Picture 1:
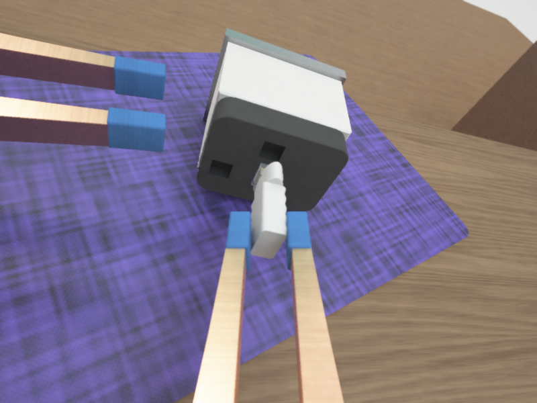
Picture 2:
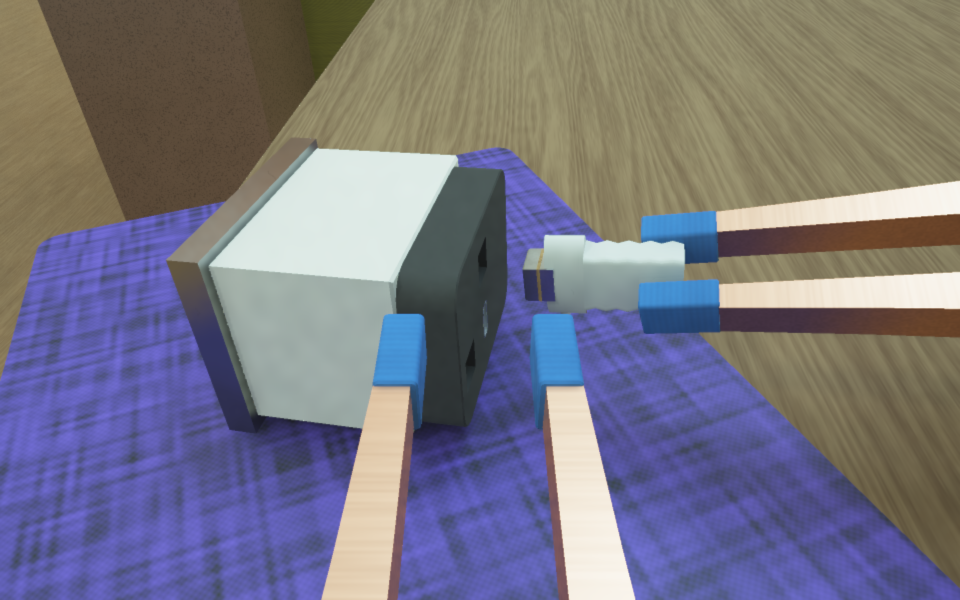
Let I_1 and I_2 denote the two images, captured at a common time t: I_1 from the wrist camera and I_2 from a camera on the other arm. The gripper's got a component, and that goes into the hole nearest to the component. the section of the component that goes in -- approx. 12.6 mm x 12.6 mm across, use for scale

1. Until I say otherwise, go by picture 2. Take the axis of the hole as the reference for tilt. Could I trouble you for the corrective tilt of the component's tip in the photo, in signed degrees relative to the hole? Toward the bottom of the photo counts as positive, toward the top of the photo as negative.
-3°

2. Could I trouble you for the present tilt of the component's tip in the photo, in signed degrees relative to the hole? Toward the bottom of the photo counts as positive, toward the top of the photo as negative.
+3°

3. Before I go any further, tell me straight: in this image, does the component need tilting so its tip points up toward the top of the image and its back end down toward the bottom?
Yes

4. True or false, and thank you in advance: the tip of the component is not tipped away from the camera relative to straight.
False

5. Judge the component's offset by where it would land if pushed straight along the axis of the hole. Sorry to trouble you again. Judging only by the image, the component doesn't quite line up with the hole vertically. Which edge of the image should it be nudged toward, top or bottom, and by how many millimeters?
Top, 3.0 mm

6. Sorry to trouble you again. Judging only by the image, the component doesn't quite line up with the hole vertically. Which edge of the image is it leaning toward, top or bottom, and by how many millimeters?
Bottom, 3.0 mm

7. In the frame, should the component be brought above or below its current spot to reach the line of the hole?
Above
